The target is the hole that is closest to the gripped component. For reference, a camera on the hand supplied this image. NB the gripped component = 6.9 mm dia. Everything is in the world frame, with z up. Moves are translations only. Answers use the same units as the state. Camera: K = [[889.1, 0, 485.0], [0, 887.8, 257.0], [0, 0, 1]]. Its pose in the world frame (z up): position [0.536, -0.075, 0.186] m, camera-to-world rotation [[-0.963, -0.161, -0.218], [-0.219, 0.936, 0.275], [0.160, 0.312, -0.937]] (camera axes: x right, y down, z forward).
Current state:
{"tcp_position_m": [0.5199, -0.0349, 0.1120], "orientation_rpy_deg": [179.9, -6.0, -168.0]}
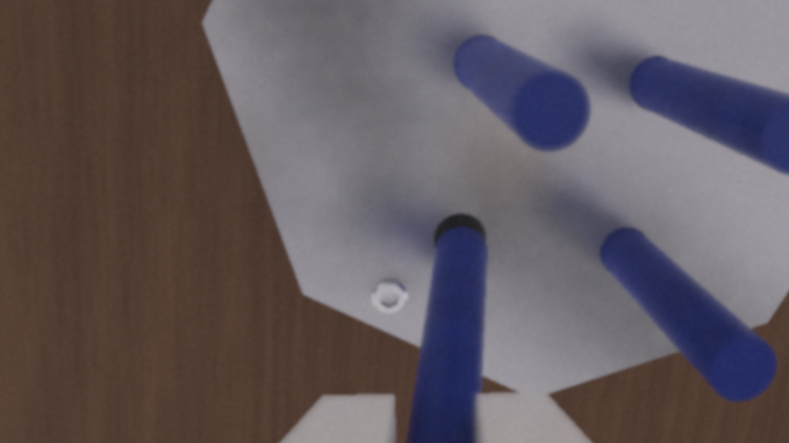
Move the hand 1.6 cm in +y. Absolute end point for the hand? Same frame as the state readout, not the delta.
[0.5199, -0.0189, 0.1120]

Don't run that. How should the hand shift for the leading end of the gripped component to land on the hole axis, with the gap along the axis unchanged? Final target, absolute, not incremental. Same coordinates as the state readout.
[0.5203, -0.0361, 0.1120]
